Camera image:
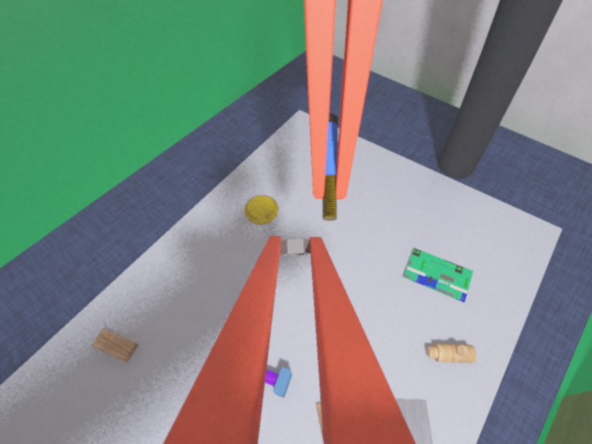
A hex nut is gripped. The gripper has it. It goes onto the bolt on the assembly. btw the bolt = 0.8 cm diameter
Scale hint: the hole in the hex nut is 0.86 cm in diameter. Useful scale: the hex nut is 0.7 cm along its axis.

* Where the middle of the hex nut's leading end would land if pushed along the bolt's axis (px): (295, 214)
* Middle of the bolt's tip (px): (329, 219)
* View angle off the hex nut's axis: 81°
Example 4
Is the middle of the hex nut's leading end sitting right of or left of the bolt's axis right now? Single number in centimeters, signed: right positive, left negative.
-1.71
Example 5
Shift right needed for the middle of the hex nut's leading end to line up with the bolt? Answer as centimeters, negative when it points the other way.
1.71
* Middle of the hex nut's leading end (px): (294, 240)
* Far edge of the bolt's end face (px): (329, 221)
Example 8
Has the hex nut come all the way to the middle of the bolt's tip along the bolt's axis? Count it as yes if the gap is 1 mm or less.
No
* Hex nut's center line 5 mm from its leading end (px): (295, 250)
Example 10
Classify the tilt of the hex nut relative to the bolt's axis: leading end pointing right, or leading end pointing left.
Left
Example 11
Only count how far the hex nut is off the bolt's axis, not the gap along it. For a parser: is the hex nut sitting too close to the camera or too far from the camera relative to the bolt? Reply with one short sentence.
It is too close to the camera.
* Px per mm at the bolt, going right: 2.0
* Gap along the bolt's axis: 1.30 cm
